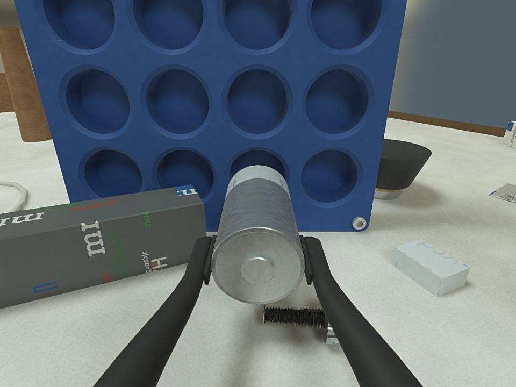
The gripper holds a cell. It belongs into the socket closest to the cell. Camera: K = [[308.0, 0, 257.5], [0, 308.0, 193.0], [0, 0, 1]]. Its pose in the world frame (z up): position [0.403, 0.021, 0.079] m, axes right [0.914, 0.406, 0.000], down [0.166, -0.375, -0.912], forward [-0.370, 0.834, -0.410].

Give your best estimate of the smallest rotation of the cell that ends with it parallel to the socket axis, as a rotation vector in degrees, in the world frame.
[0, 0, 0]
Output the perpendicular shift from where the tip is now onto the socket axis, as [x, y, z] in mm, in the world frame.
[-0.3, -0.1, 0.0]
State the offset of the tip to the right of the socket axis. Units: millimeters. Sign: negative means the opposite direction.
0
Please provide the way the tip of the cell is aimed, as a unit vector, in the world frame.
[-0.41, 0.91, 0.00]
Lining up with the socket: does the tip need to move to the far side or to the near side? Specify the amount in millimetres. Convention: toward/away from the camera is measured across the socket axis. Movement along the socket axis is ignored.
0 mm
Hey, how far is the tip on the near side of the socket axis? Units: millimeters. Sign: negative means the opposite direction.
0
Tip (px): x=257, y=194
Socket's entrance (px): x=257, y=178
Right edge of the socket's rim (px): x=285, y=178
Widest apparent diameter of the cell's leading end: 61 px
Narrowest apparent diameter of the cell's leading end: 56 px
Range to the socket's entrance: 14.6 cm
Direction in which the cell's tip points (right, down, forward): [0.00, -0.41, 0.91]
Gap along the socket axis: 18 mm
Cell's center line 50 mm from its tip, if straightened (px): x=257, y=269
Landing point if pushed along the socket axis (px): x=257, y=178
